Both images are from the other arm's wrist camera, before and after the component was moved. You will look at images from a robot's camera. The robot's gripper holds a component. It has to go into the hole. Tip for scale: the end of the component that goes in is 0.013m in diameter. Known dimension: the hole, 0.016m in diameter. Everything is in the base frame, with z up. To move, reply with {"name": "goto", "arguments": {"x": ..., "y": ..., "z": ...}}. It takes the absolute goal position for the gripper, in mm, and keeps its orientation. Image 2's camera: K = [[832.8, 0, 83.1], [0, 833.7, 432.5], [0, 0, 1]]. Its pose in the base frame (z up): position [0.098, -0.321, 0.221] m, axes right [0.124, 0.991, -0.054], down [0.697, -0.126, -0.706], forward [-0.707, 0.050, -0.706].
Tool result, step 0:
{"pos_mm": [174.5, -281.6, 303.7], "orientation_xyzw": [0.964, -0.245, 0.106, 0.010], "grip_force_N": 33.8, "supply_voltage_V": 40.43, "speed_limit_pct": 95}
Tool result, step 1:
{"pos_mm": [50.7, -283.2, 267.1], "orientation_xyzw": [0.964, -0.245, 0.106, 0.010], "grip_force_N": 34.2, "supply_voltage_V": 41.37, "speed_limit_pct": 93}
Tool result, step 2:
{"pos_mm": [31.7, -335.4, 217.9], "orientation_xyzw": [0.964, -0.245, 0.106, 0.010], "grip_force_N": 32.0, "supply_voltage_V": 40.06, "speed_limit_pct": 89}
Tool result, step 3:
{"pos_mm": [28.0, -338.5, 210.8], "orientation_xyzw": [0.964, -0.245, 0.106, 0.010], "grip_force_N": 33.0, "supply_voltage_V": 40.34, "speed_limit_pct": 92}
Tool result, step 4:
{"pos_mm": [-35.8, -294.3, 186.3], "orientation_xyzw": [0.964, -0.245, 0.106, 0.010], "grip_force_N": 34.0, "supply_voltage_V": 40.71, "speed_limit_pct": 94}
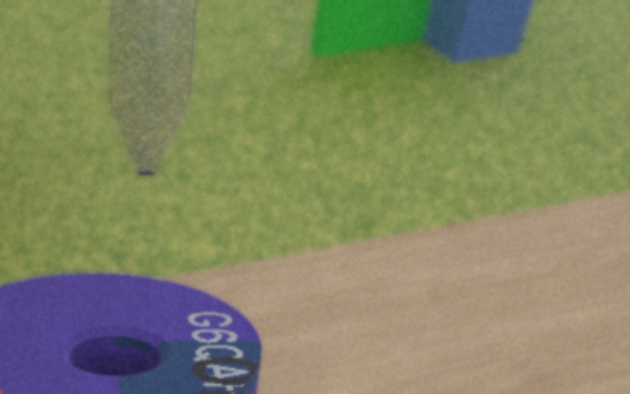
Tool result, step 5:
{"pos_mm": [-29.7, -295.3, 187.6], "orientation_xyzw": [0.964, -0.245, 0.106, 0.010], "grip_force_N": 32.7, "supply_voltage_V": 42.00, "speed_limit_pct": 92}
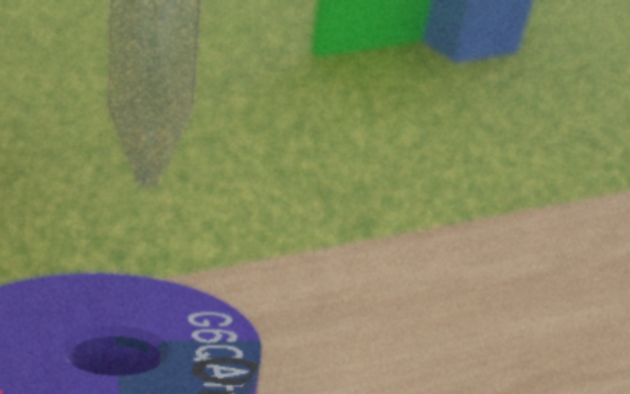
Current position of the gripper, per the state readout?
[-29.7, -295.3, 187.6]
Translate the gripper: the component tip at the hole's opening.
{"name": "goto", "arguments": {"x": -20.5, "y": -302.5, "z": 162.4}}
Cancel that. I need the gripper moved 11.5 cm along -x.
{"name": "goto", "arguments": {"x": -144.7, "y": -295.3, "z": 187.6}}
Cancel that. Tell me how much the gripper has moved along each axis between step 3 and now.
[-57.7, 43.2, -23.2]
